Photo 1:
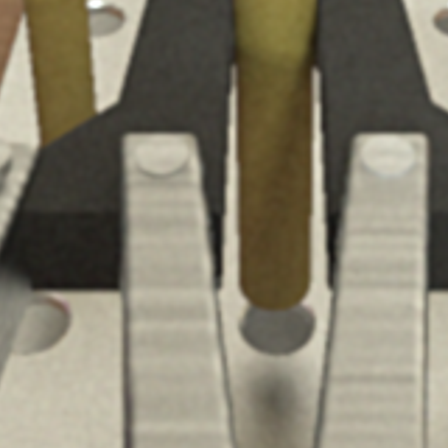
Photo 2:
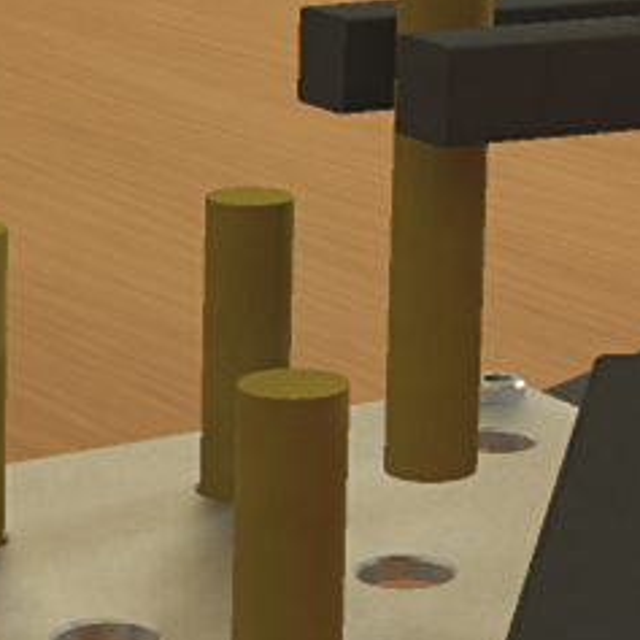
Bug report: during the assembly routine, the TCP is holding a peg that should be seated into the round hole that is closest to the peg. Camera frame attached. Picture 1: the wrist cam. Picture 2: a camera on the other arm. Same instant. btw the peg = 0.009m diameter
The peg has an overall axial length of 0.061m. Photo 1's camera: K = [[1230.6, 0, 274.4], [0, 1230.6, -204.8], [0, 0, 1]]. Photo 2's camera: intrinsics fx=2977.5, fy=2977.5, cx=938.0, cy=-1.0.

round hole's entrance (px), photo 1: [277, 322]
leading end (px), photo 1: [274, 281]
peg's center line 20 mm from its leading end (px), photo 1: [274, 157]
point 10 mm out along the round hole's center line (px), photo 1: [277, 266]
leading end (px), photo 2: [430, 468]
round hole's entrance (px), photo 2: [405, 571]
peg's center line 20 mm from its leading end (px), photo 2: [436, 268]
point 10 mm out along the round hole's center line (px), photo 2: [408, 472]
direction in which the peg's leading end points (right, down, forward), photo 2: [-0.06, 0.99, 0.14]
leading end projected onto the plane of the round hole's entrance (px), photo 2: [427, 568]
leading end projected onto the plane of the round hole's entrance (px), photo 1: [274, 337]

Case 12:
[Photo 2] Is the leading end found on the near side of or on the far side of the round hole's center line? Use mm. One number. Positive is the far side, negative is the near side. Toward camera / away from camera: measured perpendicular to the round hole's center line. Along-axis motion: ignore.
1.0

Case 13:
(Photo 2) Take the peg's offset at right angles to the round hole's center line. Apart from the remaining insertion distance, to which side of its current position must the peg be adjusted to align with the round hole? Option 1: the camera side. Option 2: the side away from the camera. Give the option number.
1

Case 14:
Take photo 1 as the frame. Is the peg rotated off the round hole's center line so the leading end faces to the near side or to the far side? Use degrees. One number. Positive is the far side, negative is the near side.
0.0
